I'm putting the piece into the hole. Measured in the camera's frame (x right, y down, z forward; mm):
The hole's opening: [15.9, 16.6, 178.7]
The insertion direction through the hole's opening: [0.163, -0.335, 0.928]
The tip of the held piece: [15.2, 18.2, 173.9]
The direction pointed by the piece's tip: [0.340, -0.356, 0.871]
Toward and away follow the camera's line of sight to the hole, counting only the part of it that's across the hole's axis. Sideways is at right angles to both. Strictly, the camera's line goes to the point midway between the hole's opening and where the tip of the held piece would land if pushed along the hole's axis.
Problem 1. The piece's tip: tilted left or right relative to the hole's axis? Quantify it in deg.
10 degrees right

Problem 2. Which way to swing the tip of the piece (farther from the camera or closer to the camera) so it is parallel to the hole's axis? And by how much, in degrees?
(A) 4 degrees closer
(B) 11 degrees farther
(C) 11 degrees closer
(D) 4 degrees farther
D

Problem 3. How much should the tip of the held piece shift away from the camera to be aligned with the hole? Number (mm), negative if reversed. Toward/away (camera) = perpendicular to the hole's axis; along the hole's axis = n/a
0.2
